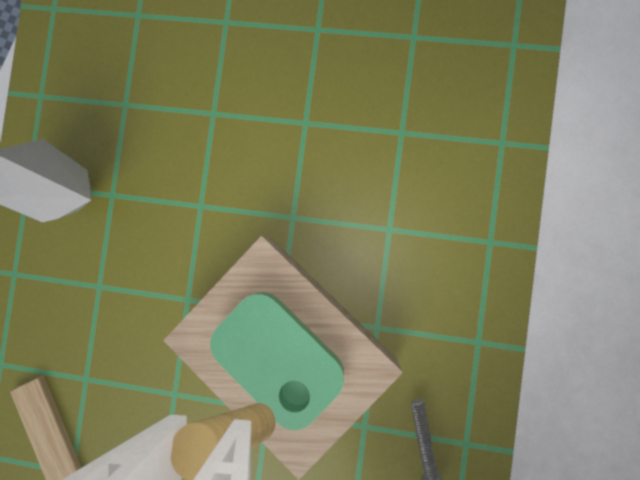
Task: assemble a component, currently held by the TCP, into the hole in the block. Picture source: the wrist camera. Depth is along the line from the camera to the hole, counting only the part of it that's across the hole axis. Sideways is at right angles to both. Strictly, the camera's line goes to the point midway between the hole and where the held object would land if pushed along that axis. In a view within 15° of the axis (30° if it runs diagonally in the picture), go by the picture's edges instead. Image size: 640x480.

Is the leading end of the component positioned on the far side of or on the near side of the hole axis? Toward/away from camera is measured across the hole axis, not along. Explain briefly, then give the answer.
Tip at [258, 422], hole at [294, 396]
Gap along the axis ≈ 61.1 mm
Pushed straight in, it lands at [287, 370]
Its miss has a component of 20.1 px to the near side
Scale that way ≈ 1.96 px/mm
Offset = 20.1 / 1.96 = 10.3 mm
Final answer: near side
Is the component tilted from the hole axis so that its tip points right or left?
right
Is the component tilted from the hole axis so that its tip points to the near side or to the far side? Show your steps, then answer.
Tip at [258, 422]
30 mm back along its center line: [220, 439]
If it were straight, that would be at [232, 469]
The difference has a component of 18.0 px to the near side
At about 3.57 px/mm, that's 18.0 / 3.57 = 5.0 mm
Its tail end leans asin(5.0 / 30) = 10° that way, so its tip points to the far side
Final answer: far side
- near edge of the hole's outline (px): [301, 382]
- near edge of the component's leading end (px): [267, 405]
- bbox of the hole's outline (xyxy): [278, 380, 309, 412]
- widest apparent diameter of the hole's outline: 32 px
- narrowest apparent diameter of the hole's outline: 31 px
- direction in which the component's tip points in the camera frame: [0.21, 0.28, 0.94]
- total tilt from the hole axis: 16°
